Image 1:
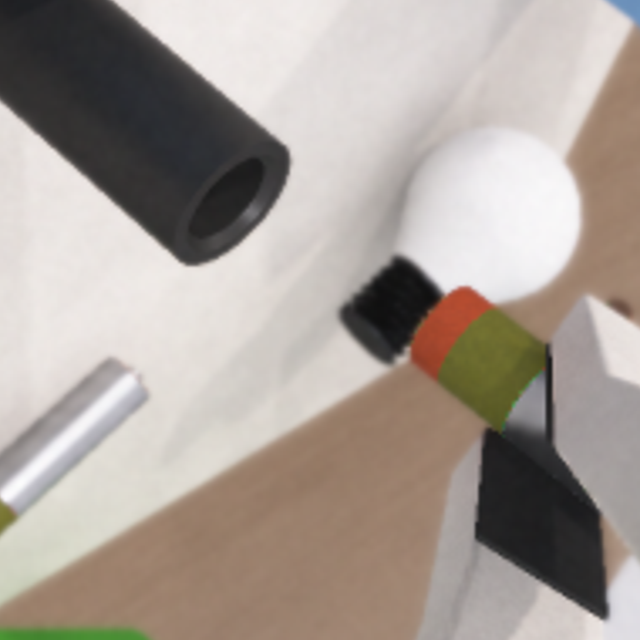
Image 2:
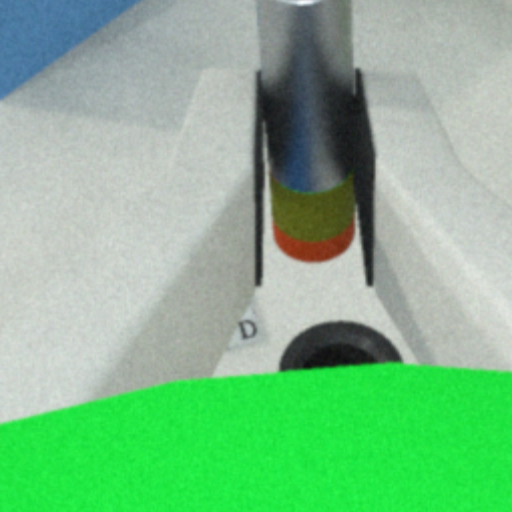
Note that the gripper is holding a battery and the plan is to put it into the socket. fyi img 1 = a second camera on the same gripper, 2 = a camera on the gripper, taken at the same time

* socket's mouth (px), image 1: [233, 204]
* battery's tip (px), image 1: [438, 322]
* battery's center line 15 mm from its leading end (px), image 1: [544, 405]
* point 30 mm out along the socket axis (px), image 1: [427, 372]
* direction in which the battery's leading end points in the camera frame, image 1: [-0.77, -0.58, 0.29]
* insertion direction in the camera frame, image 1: [-0.74, -0.61, 0.28]
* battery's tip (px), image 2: [314, 232]
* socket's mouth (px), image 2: [342, 373]
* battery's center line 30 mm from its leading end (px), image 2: [306, 62]
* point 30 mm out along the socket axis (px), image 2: [348, 234]
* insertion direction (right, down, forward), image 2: [0.00, 0.76, 0.66]
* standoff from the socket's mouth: 26.8 mm
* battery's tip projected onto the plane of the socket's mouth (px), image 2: [311, 355]
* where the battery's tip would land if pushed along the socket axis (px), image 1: [266, 175]
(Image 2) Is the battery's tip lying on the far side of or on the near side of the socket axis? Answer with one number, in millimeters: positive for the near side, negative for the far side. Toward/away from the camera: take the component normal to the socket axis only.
-2.7
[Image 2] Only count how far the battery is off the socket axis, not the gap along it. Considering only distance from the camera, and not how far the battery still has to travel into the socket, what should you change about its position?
Move it closer to the camera
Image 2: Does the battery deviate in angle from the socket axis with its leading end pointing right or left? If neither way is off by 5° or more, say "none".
none
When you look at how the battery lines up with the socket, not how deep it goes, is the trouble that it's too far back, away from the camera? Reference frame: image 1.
Yes
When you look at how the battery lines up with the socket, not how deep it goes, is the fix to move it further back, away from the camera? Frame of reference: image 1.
No
